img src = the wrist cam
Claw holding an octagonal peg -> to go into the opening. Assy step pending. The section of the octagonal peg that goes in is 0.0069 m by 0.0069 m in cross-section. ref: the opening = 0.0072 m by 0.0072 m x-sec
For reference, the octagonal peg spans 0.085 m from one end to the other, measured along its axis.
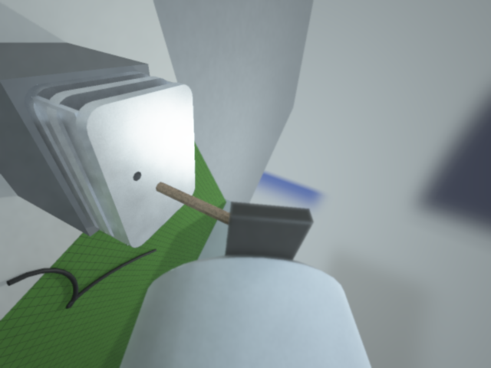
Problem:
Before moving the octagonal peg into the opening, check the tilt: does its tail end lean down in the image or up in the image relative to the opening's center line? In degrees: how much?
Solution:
down, 1°
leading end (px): [159, 186]
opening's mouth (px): [137, 176]
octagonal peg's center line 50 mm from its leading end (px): [221, 215]
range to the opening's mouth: 16.5 cm
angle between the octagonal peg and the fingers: 64°
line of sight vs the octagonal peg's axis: 54°
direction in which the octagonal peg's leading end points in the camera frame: [-0.90, -0.36, 0.26]
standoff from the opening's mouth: 21 mm
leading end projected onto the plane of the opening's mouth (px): [136, 176]
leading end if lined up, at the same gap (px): [160, 186]
